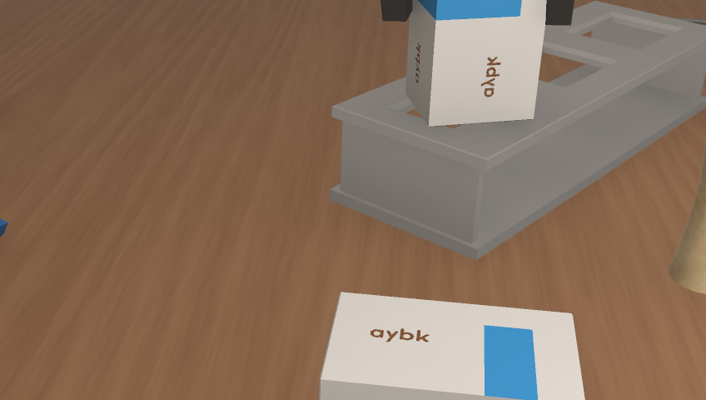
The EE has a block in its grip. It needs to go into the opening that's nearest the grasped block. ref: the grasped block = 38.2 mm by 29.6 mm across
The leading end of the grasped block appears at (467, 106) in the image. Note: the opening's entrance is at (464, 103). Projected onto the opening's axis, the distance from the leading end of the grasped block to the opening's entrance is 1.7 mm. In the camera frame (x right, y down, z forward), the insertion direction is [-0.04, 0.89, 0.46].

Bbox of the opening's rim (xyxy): [394, 79, 532, 132]
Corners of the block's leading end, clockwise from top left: (405, 94), (503, 87), (533, 119), (428, 127)
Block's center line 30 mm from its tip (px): (475, 26)
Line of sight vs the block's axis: 67°
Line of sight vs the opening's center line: 69°
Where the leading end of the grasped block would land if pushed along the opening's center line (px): (467, 111)
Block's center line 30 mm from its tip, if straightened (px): (475, 25)
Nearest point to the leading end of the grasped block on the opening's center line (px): (464, 99)
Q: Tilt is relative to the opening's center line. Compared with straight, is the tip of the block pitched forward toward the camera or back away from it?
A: The tip is pitched back away from the camera.
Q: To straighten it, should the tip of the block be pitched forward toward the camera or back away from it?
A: The tip should be pitched forward toward the camera.
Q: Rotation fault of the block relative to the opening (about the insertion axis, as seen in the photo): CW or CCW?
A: CW
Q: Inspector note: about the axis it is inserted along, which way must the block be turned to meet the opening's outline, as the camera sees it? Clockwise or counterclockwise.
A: counterclockwise
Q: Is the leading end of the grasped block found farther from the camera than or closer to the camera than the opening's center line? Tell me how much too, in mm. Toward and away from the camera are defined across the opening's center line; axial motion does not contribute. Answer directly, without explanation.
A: Closer, 6.9 mm
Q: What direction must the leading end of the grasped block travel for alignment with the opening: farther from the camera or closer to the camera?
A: Farther
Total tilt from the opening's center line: 2°
